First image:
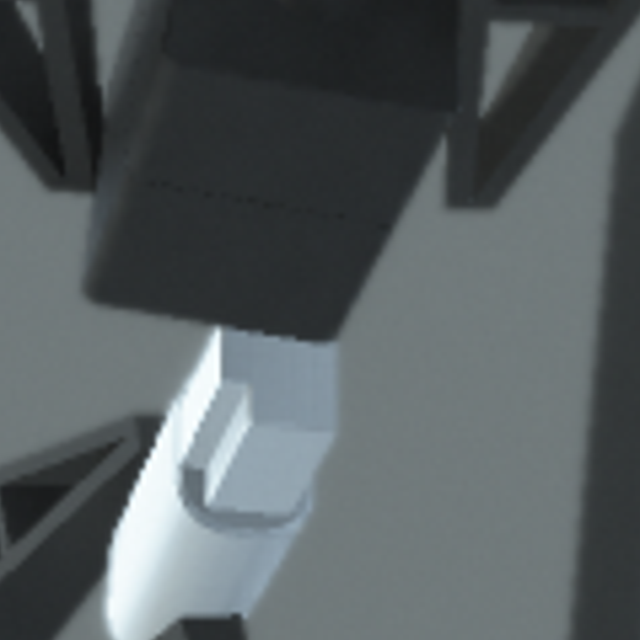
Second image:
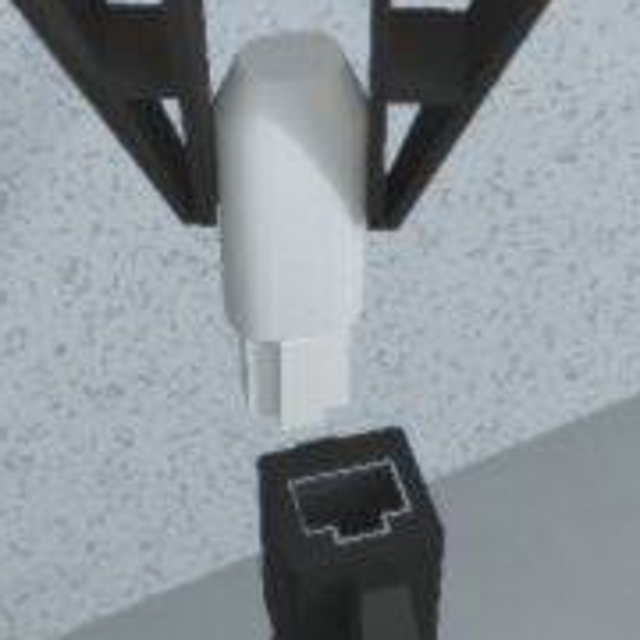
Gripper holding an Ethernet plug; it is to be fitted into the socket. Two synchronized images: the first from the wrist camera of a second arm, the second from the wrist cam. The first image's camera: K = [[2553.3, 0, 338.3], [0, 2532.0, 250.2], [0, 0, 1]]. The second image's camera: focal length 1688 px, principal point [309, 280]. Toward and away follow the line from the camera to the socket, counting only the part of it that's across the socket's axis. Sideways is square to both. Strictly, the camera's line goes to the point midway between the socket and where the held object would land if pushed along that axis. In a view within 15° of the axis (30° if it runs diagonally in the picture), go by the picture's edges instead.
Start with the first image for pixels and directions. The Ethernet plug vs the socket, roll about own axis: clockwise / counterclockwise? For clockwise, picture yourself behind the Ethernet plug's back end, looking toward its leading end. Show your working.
Across its leading end, its midline runs from [235, 351] to [351, 365]
Matched to the socket, that would run from [235, 348] to [351, 368]
So it's rolled about 4° clockwise
So: Clockwise

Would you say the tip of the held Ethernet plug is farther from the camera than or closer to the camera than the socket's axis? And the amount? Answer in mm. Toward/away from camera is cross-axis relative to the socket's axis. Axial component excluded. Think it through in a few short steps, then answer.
The first image: leading end at [293, 358], socket at [220, 211]
The second image: leading end at [293, 392], socket at [349, 496]
Let g be the gap along the axis, d the offset away from the first image's camera, and s the offset to the right in the first image
s ≈ 9.3 mm
In the first image it looks 8.0 mm out along the axis: 0.56 g - 0.82 d + 0.04 s = 8.0
In the second image it looks 12.0 mm out along the axis: 0.61 g + 0.44 d + 0.66 s = 12.0
Solving: g = 10.9 mm, d = -1.8 mm
So: 1.8 mm closer

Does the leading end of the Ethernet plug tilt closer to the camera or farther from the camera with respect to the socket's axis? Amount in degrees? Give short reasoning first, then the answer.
Leading end at [293, 358]
30 mm back along its center line: [206, 524]
If it were straight, that would be at [207, 527]
The difference has a component of 2.0 px farther from the camera
At about 10.61 px/mm, that's 2.0 / 10.61 = 0.2 mm
Its back end leans asin(0.2 / 30) = 0° that way
So: 0°
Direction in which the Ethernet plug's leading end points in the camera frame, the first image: [0.26, -0.50, -0.83]
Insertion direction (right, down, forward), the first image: [0.25, -0.51, -0.82]
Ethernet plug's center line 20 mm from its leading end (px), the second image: [292, 272]
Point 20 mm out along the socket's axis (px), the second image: [350, 386]
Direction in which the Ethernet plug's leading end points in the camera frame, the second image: [0.00, 0.70, 0.71]
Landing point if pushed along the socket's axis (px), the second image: [295, 452]
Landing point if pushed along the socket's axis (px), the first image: [331, 284]

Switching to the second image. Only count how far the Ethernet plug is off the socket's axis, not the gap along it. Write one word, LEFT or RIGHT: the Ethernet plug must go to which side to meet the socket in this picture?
RIGHT

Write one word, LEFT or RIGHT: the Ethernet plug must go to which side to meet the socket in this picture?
RIGHT
